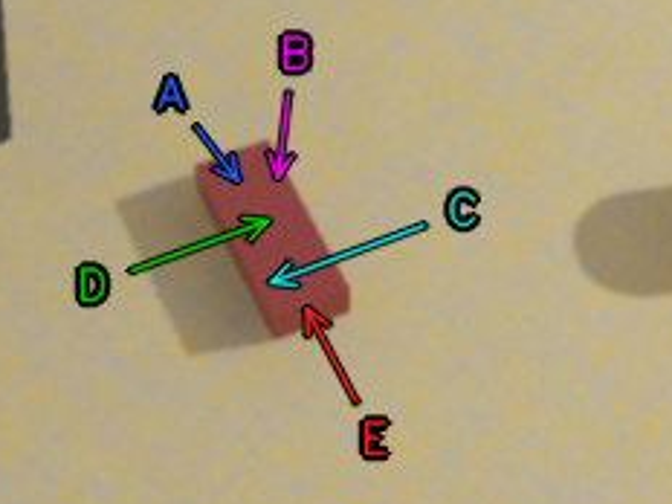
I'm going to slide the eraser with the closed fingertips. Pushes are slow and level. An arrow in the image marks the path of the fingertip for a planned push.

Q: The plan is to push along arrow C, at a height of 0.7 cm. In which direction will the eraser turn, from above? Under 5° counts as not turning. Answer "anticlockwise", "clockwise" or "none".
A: clockwise
